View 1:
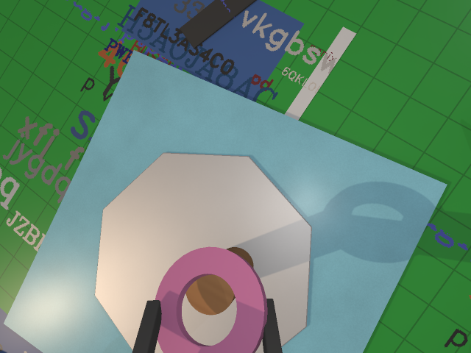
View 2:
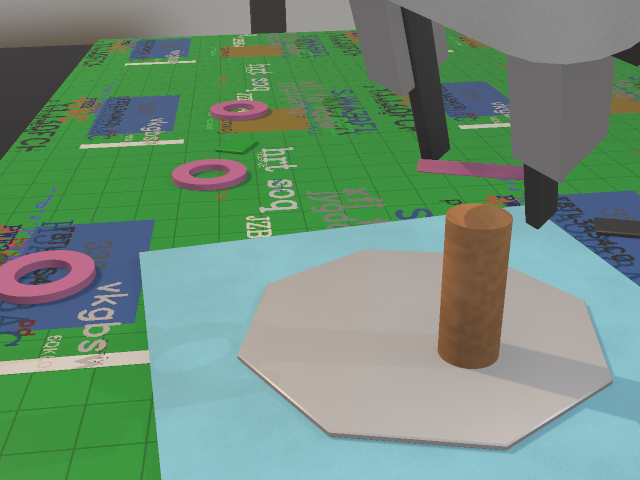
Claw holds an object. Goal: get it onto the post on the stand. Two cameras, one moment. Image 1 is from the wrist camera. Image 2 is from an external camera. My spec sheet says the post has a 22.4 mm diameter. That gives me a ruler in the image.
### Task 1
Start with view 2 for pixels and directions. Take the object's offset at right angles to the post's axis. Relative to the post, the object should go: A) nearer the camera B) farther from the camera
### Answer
B
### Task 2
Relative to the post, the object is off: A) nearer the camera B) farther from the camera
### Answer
A
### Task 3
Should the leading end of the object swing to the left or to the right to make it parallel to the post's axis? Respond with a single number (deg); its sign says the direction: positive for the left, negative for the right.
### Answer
-0.8
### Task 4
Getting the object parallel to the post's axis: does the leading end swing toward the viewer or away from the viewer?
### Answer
away
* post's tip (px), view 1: (209, 288)
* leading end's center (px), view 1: (210, 308)
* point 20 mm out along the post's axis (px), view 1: (194, 301)
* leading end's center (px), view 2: (488, 177)
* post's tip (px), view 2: (479, 216)
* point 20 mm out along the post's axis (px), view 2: (483, 160)
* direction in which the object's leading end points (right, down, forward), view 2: [-0.07, 0.99, 0.12]
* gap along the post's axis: 16.3 mm
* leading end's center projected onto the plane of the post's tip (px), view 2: (484, 223)
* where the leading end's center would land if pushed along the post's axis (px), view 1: (220, 297)
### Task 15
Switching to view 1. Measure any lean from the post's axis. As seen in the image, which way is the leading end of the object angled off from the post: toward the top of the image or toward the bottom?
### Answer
bottom
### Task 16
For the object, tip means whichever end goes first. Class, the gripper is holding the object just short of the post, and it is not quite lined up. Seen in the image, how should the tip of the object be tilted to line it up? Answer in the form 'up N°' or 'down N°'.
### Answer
up 16.2°
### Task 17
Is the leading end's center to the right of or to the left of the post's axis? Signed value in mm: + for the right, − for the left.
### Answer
5.1
